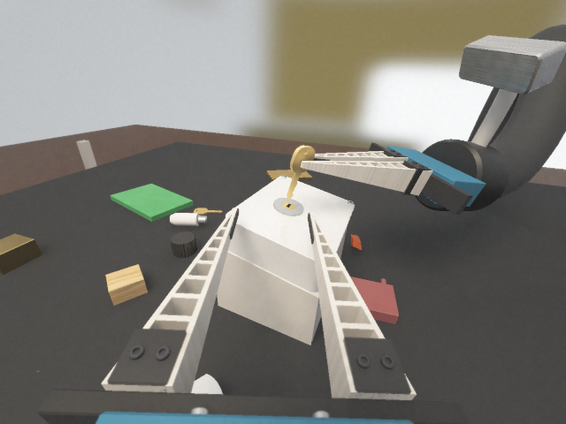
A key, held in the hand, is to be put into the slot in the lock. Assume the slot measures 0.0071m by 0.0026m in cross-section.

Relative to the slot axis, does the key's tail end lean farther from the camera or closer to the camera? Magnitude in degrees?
2 degrees farther
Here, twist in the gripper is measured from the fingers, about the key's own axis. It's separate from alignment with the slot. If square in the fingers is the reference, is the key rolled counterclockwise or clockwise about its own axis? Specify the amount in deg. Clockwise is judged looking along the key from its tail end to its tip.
Unclear from this view: probably between 15 degrees clockwise and 46 degrees counterclockwise. A closer look or another angle would help.
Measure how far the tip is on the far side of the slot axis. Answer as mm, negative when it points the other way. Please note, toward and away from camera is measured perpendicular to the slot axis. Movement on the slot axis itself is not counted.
-10.2
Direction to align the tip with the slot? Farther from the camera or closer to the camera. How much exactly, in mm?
10.2 mm farther
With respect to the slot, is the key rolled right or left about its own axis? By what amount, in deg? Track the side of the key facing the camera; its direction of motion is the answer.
Unclear from this view: somewhere between 77 degrees left and 16 degrees left. I'd look again from closer, or from another side.
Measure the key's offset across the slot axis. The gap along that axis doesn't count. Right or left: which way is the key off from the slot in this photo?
It's off to the left.
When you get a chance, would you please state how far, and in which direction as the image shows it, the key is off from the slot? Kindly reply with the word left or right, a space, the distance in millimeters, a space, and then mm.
left 1.5 mm
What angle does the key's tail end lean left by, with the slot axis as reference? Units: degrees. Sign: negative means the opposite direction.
-4
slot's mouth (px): (288, 205)
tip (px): (289, 198)
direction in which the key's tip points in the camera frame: [-0.29, 0.83, 0.48]
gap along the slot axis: 12.6 mm
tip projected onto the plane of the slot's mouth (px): (285, 210)
